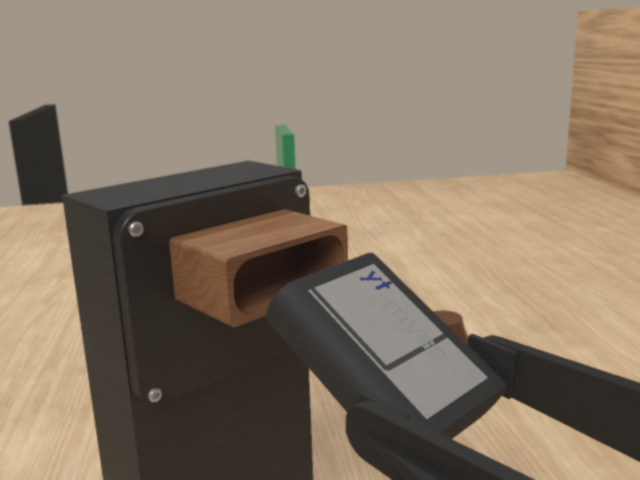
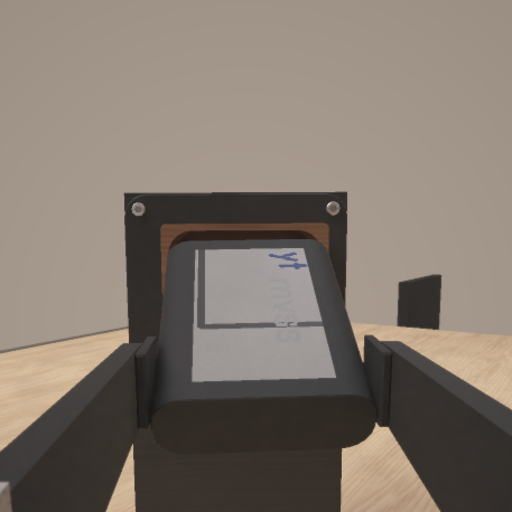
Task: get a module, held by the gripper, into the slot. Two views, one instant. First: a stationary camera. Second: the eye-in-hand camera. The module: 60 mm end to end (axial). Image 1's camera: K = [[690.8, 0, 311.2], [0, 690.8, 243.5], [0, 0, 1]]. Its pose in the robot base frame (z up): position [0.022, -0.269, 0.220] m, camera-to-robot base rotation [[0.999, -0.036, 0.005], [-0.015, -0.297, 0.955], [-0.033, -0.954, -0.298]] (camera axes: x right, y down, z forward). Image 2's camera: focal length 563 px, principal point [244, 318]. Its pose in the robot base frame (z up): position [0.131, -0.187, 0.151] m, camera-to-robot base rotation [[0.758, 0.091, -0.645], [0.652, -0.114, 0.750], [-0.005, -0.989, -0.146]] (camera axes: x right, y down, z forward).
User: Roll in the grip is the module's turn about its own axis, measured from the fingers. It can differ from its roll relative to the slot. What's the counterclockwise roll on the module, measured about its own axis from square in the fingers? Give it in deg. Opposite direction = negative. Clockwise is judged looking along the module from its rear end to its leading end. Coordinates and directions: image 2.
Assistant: -1

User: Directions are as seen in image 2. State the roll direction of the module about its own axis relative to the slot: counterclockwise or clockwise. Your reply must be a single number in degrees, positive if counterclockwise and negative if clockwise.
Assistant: 0

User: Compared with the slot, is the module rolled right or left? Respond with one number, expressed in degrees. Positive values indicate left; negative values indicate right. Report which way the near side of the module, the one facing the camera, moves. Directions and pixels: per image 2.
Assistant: 0

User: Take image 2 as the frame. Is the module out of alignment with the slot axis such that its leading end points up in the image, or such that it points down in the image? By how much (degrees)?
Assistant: Up, 31 degrees

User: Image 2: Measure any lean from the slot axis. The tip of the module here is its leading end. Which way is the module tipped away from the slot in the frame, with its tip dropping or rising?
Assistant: rising

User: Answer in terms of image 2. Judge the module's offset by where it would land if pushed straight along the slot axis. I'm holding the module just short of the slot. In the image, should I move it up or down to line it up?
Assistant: up

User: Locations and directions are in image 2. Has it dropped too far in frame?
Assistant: Yes

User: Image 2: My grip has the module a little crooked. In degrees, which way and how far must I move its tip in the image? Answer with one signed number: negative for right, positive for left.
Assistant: -2°

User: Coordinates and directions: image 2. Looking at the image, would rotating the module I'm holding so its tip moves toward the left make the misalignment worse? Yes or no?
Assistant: Yes
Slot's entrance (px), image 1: [292, 273]
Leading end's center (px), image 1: [322, 284]
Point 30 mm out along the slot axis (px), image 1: [357, 296]
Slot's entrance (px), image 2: [245, 260]
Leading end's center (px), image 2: [248, 265]
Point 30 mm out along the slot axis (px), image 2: [246, 265]
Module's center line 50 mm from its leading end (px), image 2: [261, 392]
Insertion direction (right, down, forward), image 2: [-0.01, -0.15, 0.99]
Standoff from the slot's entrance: 14.0 mm
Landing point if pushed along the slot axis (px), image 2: [247, 262]
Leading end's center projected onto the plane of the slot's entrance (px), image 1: [294, 274]

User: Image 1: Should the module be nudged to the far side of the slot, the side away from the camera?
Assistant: No
